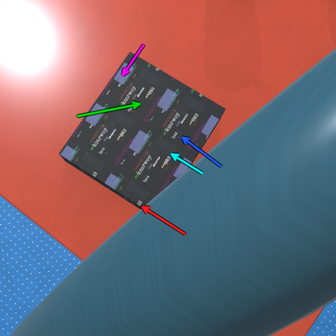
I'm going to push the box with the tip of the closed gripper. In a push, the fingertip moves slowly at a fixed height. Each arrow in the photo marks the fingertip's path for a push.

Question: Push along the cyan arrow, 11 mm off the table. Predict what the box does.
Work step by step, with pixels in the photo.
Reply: The push goes from [202, 173] to [171, 154].
In the photo, it goes mostly left.
The center of mass is at [143, 135].
The push's line passes through the center of mass.
Pushing left, through the center of mass, slides it with almost no turn.
Answer: It slides along with almost no turn.
